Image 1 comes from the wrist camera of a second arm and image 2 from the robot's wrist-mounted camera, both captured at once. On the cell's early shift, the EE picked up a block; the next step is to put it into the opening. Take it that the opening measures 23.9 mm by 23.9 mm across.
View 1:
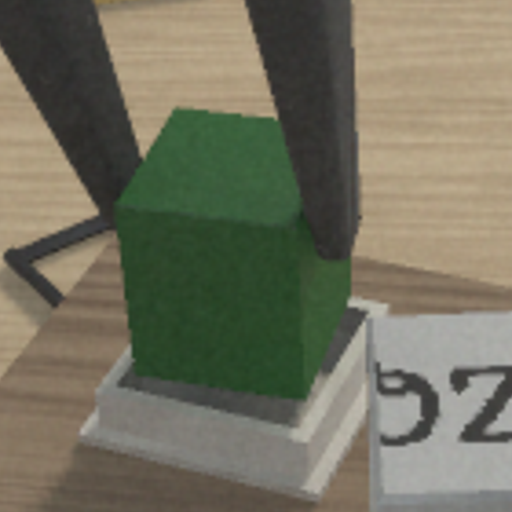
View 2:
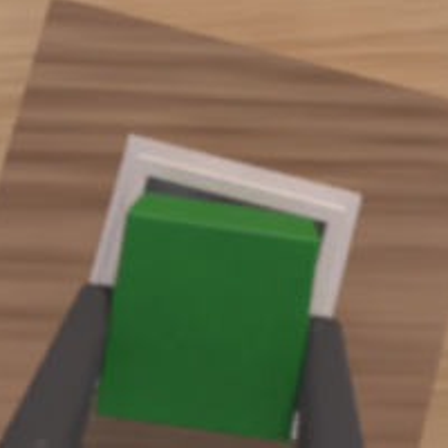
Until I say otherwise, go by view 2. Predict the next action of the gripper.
Roll the block 6 degrees clockwise, as seen from its back end. Then guide it straight in.
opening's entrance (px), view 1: (244, 347)
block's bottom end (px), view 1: (245, 335)
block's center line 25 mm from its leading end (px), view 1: (232, 165)
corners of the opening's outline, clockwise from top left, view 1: (196, 273), (369, 310), (298, 429), (115, 385)
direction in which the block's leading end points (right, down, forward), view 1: [0.07, 0.78, 0.62]
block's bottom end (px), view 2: (213, 290)
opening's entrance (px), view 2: (213, 292)
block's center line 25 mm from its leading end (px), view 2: (208, 326)
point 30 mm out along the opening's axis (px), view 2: (206, 336)
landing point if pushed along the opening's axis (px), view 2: (214, 288)
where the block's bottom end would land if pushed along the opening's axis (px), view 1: (246, 345)
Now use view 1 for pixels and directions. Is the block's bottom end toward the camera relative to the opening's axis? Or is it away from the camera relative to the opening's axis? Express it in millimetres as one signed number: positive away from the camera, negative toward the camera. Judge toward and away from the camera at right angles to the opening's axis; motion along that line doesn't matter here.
0.4
